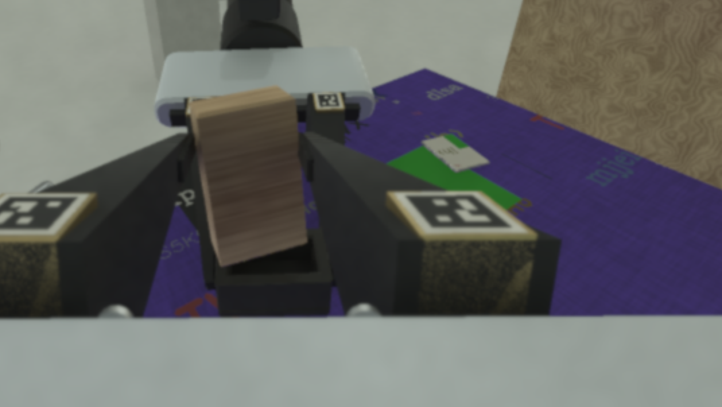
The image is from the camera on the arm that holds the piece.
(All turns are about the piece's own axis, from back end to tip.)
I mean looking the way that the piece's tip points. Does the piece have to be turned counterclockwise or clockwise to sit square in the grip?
Clockwise

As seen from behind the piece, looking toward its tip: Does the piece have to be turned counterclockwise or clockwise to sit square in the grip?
Clockwise

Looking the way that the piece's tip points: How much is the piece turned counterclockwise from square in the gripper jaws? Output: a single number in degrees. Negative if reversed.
16
